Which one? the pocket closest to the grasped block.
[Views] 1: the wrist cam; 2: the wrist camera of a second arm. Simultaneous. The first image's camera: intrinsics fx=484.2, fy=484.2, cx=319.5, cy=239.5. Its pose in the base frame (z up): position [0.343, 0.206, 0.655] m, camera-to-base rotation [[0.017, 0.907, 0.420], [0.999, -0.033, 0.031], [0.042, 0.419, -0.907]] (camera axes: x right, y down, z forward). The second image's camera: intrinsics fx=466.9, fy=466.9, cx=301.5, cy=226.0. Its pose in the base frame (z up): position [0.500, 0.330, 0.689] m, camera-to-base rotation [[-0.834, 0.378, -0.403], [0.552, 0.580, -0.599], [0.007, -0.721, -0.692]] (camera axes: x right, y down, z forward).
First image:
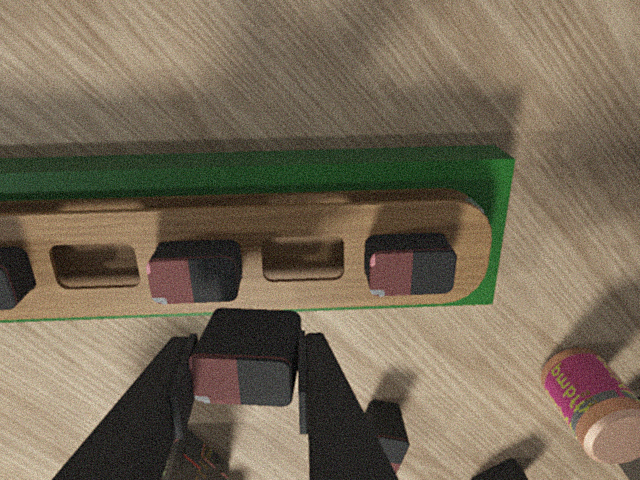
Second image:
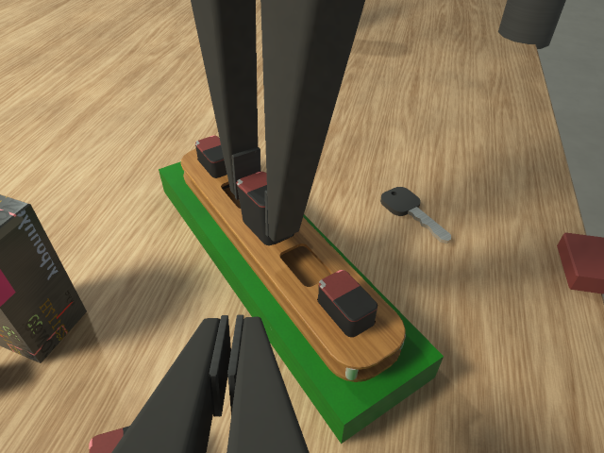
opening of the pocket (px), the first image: [303, 259]
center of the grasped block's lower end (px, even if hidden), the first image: [258, 330]
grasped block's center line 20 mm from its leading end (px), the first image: [242, 376]
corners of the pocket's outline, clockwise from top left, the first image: [259, 238], [344, 235], [344, 279], [263, 282]
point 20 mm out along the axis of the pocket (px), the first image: [303, 292]
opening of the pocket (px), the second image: [305, 264]
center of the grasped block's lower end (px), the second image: [267, 227]
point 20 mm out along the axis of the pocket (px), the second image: [305, 235]
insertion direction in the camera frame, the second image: [-0.01, 0.72, 0.69]
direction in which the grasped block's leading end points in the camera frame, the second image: [0.06, 0.79, 0.61]
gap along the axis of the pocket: 20.2 mm
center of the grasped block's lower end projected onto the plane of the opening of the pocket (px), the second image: [269, 256]
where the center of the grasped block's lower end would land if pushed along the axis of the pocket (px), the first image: [262, 293]
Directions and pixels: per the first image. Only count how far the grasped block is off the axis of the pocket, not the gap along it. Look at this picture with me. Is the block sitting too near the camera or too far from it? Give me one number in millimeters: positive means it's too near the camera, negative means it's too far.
-13.3 mm
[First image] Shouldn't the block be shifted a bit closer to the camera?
Yes
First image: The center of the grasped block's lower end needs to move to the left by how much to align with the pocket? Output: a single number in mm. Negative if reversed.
-12.4
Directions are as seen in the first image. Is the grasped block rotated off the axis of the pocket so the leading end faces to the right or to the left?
right
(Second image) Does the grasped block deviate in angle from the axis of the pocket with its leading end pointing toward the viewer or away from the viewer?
toward
